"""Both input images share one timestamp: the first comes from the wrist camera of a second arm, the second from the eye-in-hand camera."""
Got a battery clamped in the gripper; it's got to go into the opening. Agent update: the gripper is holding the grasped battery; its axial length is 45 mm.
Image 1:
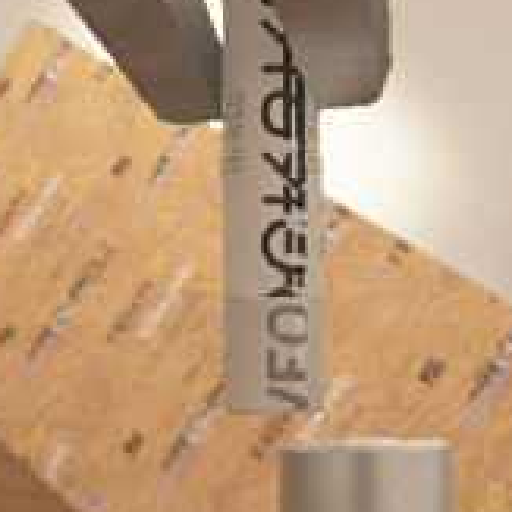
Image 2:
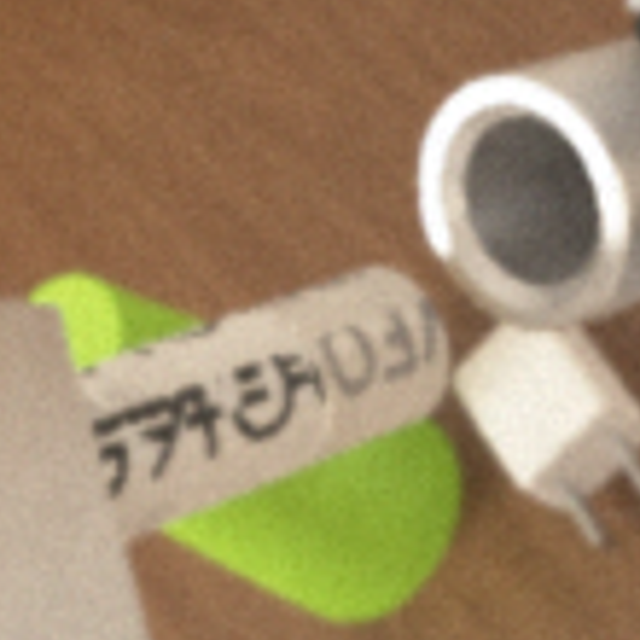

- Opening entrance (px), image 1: (364, 442)
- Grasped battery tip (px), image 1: (274, 412)
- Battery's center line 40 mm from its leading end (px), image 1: (271, 30)
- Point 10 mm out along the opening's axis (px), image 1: (363, 339)
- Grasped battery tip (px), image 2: (393, 343)
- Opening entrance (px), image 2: (518, 206)
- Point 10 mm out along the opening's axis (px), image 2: (414, 241)
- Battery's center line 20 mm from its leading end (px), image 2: (171, 428)
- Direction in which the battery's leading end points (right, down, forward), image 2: [0.78, -0.31, 0.54]
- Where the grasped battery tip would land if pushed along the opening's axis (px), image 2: (421, 332)
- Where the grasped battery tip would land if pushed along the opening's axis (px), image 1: (274, 439)
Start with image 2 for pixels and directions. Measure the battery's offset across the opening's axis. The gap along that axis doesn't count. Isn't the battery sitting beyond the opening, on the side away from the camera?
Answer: Yes
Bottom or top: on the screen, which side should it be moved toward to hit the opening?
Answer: top
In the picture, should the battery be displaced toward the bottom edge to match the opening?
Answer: No
